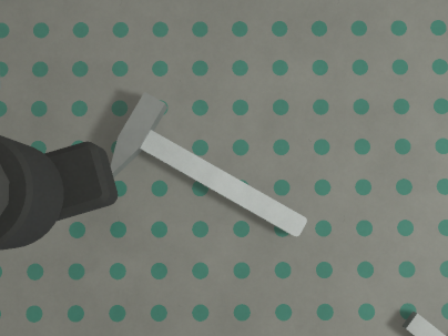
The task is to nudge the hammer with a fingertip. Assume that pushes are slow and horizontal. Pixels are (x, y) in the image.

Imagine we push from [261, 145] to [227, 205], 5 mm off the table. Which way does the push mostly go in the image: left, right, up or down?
down

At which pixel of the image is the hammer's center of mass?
[147, 137]

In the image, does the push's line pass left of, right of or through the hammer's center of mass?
Right of it

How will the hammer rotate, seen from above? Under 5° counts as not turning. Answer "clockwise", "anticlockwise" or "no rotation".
clockwise
